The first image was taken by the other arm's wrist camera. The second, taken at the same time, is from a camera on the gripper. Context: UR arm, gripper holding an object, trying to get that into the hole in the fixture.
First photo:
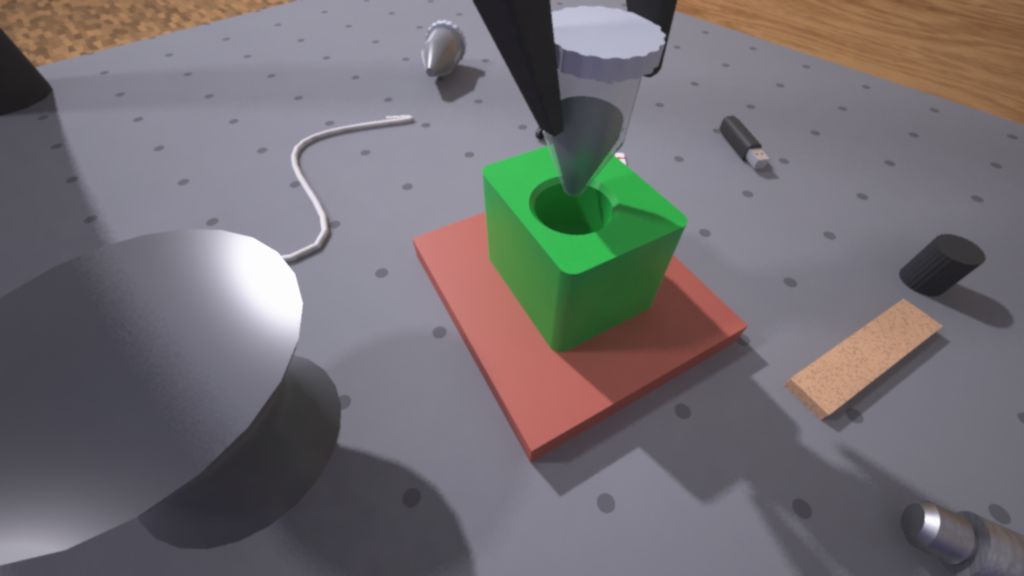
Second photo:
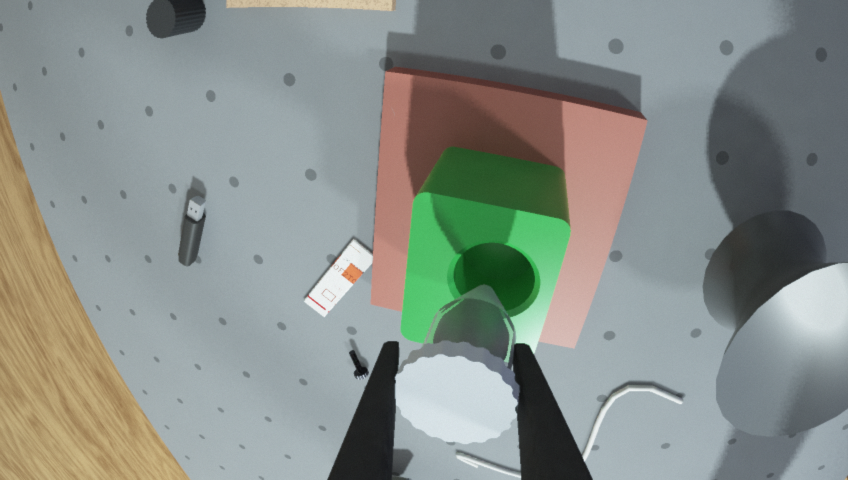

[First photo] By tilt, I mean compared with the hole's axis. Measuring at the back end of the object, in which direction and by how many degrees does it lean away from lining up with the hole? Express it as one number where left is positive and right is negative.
-2°
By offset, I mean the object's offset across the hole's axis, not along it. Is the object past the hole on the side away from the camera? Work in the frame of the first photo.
Yes
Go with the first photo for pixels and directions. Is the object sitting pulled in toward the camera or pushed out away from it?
Pushed out away from the camera, 4.5 mm.
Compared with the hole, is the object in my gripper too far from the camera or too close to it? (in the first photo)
It's too far from the camera.
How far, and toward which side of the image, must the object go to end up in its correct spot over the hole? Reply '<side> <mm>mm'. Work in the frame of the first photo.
right 0.8mm
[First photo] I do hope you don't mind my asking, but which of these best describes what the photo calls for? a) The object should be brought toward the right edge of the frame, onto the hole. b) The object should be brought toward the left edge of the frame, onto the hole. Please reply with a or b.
a
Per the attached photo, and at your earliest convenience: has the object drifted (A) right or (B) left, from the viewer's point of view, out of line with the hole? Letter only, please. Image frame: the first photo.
B
